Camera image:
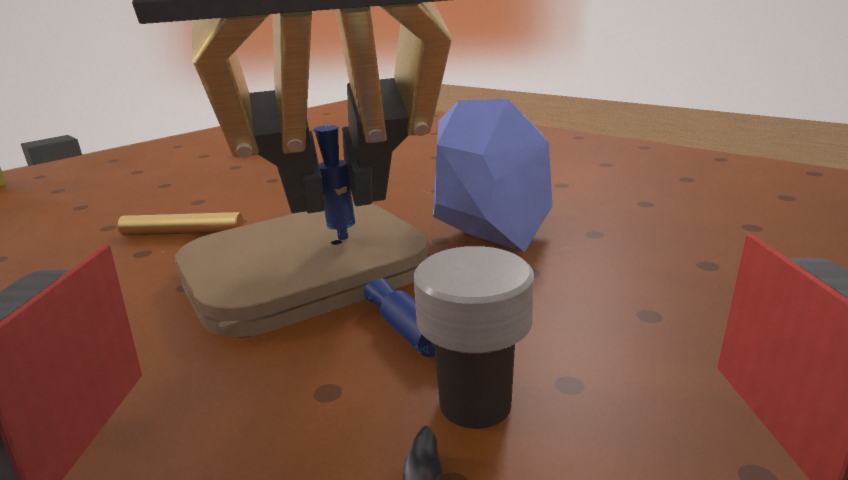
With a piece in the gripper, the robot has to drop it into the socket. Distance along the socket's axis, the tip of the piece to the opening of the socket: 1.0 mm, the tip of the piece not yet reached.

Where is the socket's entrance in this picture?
[336, 242]
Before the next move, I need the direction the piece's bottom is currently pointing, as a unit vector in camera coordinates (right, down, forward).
[0.09, 0.90, 0.42]
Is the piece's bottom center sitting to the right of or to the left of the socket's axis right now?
right
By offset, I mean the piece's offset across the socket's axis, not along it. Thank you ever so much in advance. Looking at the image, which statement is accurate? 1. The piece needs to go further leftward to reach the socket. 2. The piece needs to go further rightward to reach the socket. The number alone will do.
1
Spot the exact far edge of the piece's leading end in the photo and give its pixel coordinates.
[343, 236]
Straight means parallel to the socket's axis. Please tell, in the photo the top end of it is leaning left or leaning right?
left
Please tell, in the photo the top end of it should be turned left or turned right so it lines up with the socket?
right
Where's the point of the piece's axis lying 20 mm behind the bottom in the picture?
[335, 189]
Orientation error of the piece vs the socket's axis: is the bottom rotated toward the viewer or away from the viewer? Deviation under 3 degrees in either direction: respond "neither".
neither
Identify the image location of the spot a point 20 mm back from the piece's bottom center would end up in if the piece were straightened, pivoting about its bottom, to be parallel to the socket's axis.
[337, 188]
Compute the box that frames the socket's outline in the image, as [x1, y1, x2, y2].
[330, 239, 342, 244]
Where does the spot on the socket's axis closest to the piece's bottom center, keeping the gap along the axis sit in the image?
[336, 239]
